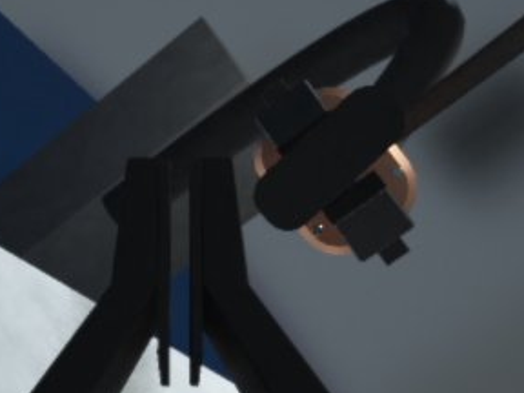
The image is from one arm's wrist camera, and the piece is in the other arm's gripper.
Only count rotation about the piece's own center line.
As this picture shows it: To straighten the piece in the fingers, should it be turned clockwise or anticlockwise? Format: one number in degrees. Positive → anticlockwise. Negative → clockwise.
-6

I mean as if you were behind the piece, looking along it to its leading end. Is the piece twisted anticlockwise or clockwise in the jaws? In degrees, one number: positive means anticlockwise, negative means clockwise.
-6
